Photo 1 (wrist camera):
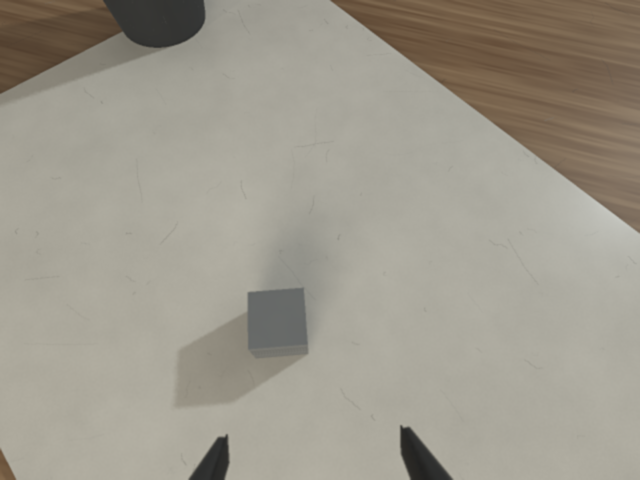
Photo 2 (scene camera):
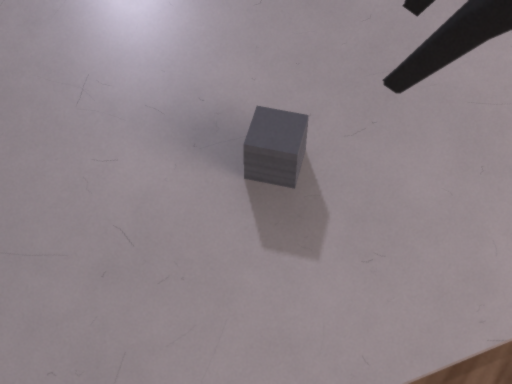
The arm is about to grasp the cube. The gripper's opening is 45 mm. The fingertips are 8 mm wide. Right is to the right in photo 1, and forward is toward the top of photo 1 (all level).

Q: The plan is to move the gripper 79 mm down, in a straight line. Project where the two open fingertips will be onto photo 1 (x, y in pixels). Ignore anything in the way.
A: (263, 438) and (365, 433)

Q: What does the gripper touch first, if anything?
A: The table

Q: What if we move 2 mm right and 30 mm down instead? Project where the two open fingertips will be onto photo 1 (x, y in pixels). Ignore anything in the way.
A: (252, 443) and (388, 436)

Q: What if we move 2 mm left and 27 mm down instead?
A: (239, 443) and (378, 436)

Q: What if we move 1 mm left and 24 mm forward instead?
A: (235, 352) and (391, 345)

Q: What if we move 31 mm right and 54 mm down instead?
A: (336, 440) and (452, 434)
